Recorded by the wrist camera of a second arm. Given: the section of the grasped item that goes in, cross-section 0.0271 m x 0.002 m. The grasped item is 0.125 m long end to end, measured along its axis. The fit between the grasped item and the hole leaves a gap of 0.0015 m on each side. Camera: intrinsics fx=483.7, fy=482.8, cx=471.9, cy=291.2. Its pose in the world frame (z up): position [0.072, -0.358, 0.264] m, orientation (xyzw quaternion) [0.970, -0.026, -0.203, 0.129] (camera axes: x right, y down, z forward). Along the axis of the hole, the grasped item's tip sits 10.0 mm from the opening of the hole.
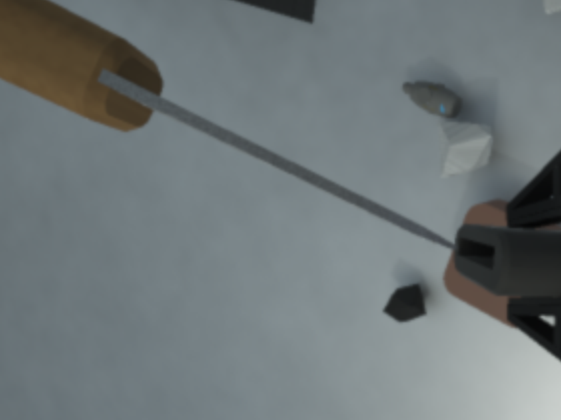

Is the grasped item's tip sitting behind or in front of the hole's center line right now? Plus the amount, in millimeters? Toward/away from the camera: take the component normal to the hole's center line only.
9.4 mm in front

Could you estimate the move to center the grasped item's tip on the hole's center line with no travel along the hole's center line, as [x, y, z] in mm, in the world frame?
[-6.1, -2.3, -6.9]

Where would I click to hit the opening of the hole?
(474, 251)

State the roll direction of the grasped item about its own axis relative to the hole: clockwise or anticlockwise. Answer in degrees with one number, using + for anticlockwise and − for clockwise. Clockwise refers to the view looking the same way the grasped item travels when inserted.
0

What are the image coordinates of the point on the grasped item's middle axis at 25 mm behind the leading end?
(330, 189)

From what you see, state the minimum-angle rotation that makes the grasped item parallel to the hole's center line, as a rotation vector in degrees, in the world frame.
[14, 2, 17]

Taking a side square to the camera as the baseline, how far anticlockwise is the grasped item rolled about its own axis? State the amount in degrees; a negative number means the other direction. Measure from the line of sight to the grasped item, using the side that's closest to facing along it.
1

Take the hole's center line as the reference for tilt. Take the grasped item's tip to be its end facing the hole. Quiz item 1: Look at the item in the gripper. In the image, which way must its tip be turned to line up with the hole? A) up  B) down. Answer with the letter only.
A

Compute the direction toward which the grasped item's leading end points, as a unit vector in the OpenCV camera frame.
[0.87, 0.40, 0.30]

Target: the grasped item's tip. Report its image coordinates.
(442, 243)

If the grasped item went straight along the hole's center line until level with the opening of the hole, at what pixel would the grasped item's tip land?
(486, 246)

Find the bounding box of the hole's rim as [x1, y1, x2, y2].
[457, 236, 495, 270]

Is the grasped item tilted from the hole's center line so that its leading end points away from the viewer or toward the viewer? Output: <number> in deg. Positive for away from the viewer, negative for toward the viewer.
0
